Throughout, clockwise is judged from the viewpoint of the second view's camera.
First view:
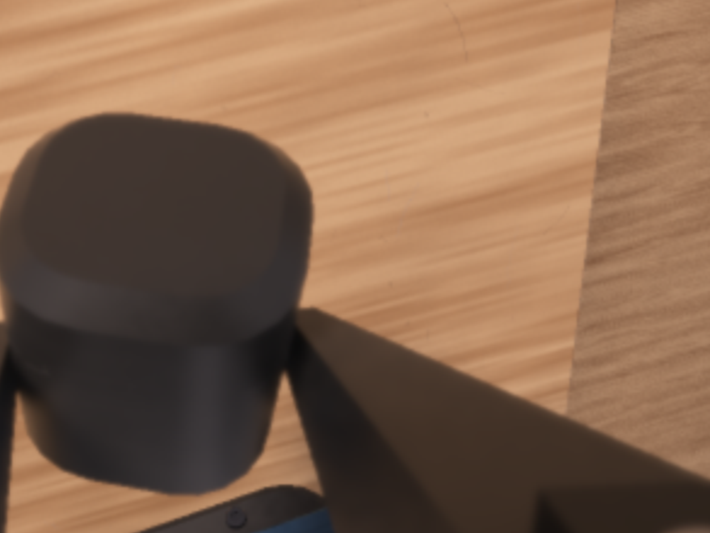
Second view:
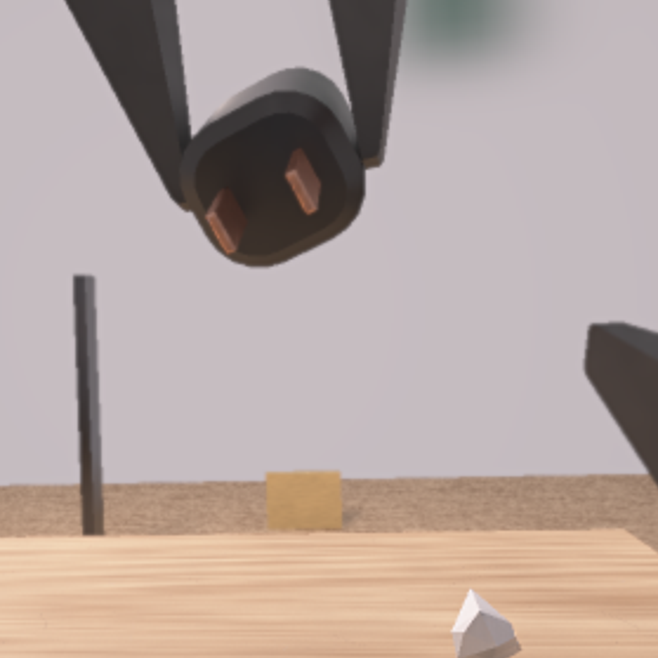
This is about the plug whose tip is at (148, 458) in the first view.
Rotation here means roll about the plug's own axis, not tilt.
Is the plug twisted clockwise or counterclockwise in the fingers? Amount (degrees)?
counterclockwise, 14 deg
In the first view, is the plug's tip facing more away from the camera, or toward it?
away
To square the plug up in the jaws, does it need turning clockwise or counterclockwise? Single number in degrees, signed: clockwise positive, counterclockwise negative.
14
